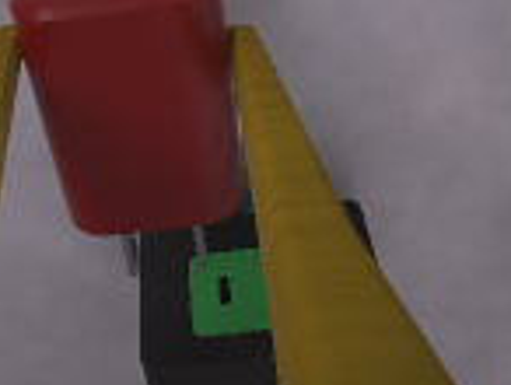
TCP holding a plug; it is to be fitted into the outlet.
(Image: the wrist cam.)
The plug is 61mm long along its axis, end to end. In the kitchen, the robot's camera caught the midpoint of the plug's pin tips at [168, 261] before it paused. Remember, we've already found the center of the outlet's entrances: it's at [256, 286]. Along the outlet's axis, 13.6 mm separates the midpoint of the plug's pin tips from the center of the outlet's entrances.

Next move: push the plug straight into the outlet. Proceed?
No. Move the plug 16.0 mm right and 2.0 mm away from the camera. Then guide it straight in.
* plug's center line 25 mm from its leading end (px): [149, 162]
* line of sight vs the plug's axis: 42°
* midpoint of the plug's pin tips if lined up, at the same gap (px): [252, 241]
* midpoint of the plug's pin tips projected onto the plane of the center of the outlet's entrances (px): [177, 305]
